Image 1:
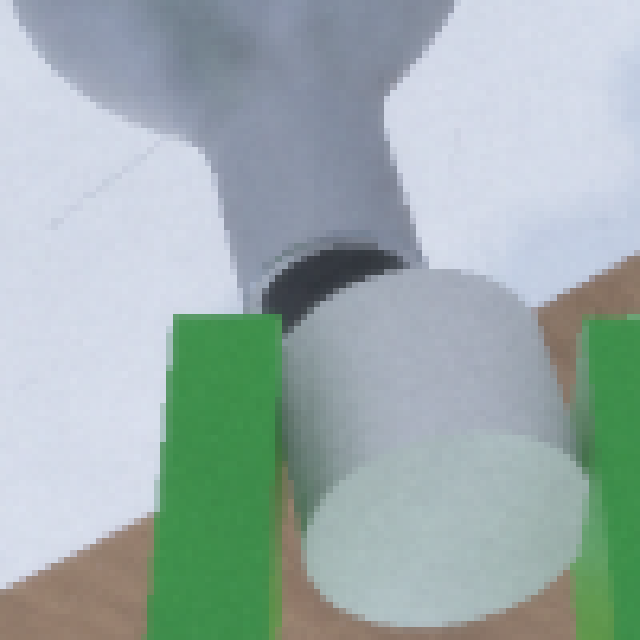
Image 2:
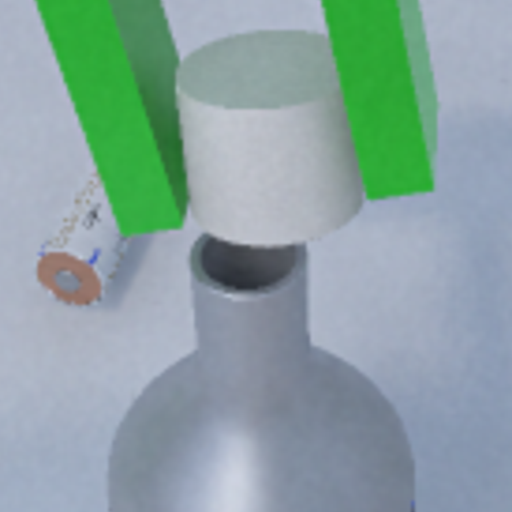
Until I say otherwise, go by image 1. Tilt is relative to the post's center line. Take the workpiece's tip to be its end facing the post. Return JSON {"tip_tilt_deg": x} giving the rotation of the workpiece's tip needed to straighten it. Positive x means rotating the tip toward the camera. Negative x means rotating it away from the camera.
{"tip_tilt_deg": 11}
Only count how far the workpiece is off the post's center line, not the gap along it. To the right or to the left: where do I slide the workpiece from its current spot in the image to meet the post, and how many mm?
To the left, 4.0 mm
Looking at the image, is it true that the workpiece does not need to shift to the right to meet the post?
Yes
